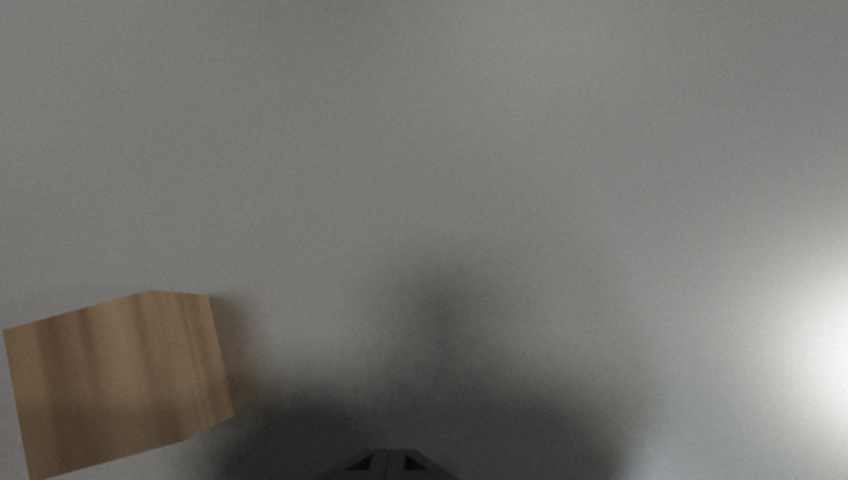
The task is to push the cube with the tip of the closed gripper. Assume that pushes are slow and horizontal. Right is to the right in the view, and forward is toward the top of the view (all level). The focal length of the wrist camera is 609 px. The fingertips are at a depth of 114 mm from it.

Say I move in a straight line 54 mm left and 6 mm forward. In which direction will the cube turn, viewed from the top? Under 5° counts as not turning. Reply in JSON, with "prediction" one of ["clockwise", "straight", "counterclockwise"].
{"prediction": "clockwise"}

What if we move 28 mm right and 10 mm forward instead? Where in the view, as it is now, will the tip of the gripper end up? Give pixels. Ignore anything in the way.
(542, 403)
